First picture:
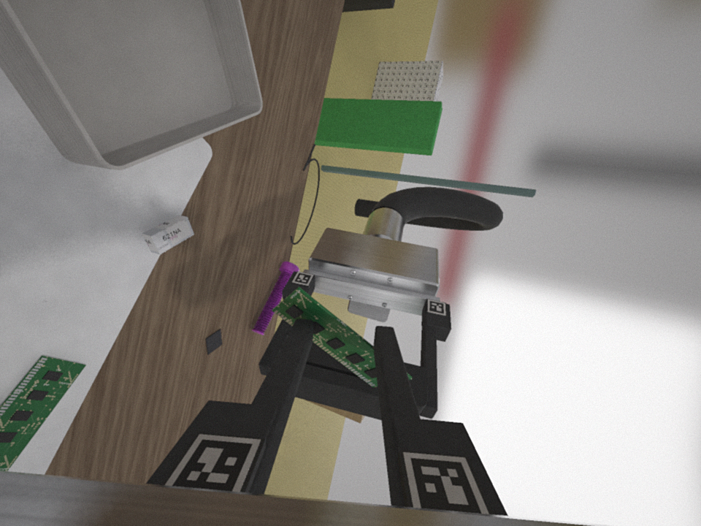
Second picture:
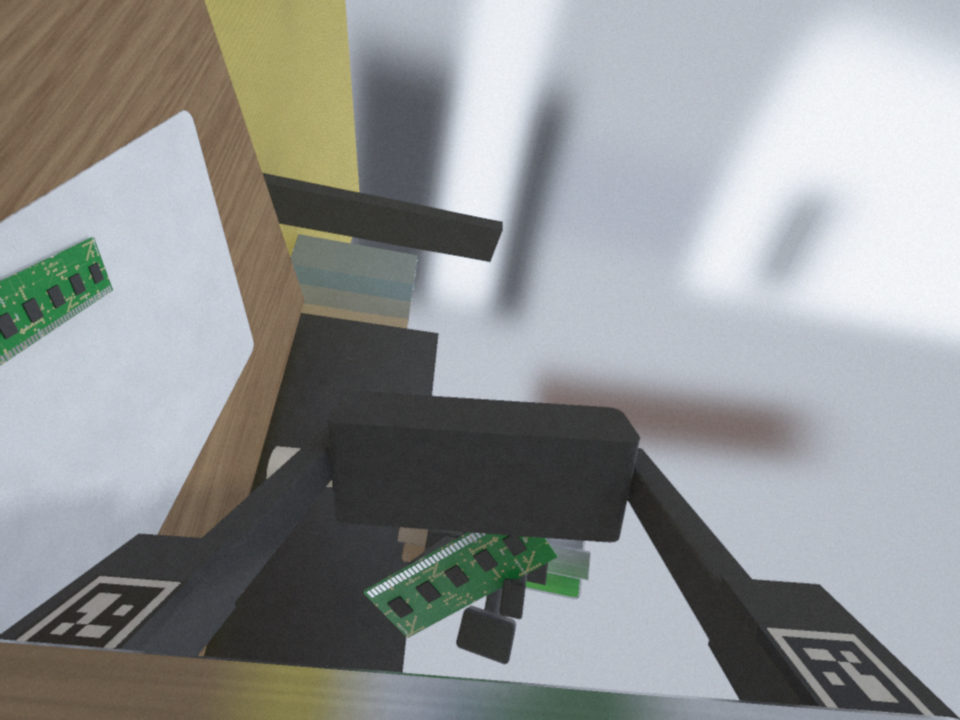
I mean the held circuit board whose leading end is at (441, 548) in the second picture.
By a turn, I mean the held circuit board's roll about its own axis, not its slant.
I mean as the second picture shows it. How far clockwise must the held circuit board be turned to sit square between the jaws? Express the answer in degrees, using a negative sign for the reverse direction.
21
